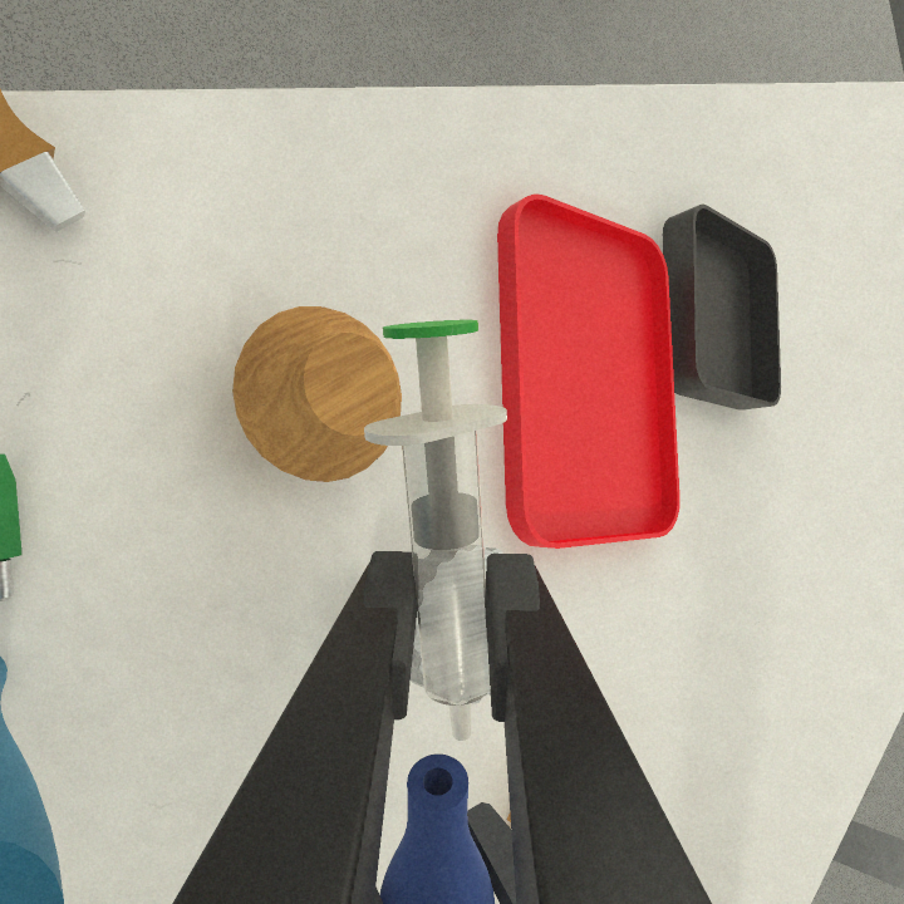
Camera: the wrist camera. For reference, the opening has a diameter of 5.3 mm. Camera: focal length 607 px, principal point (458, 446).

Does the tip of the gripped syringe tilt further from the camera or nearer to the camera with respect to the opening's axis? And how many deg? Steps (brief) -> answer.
Tip at (461, 734)
50 mm back along its center line: (442, 479)
If it were straight, that would be at (469, 504)
The difference has a component of 30.6 px further from the camera
At about 3.19 px/mm, that's 30.6 / 3.19 = 9.6 mm
Its tail end leans asin(9.6 / 50) = 11° that way, so its tip points nearer to the camera
Answer: 11 deg nearer
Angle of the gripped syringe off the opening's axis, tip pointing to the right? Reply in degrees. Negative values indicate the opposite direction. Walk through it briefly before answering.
Tip at (461, 734)
50 mm back along its center line: (442, 479)
If it were straight, that would be at (469, 504)
The difference has a component of 28.1 px to the left
At about 6.32 px/mm, that's 28.1 / 6.32 = 4.4 mm
Its tail end leans asin(4.4 / 50) = 5° that way, so its tip points to the right
Answer: 5
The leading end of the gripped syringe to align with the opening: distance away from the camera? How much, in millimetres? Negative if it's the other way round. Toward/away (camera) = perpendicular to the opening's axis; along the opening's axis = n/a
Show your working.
Tip at (461, 734), opening at (437, 781)
Gap along the axis ≈ 2.9 mm
Pushed straight in, it lands at (461, 744)
Its miss has a component of 37.2 px further from the camera
Scale that way ≈ 4.94 px/mm
Offset = 37.2 / 4.94 = 7.5 mm
Answer: -7.5
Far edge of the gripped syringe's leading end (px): (462, 727)
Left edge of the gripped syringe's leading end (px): (452, 734)
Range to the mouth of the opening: 12.3 cm
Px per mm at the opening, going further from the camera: 5.3
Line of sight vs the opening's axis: 35 deg
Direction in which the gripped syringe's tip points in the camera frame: [0.07, 0.96, 0.26]
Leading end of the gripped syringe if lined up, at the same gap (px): (437, 770)
